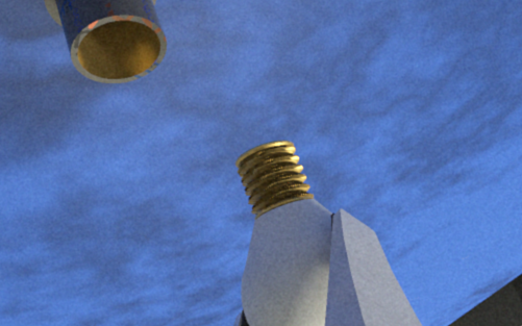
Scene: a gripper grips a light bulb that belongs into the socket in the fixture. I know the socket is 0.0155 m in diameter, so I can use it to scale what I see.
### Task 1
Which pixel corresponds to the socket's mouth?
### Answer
(120, 51)
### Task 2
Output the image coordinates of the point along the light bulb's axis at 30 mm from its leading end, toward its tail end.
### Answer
(310, 282)
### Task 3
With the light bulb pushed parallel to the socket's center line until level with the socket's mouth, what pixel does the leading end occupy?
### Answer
(240, 94)
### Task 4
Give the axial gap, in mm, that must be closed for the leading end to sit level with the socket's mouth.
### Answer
16.9 mm
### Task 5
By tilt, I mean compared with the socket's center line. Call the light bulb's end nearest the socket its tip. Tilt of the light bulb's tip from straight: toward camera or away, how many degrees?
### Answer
Toward, 14.0°
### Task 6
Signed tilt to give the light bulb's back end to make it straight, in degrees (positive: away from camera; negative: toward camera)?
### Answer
-14.0°
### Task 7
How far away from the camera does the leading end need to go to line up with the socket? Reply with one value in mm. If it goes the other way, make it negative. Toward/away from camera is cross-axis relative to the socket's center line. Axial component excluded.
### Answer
-24.5
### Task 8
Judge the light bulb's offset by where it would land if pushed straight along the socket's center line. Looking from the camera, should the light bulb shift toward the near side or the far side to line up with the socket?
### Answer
Near side
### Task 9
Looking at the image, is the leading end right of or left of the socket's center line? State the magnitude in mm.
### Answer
Right, 20.1 mm
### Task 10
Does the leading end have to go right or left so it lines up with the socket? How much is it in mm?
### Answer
Left, 20.1 mm
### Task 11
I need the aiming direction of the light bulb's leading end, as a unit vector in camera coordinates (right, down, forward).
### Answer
[-0.35, -0.92, 0.18]
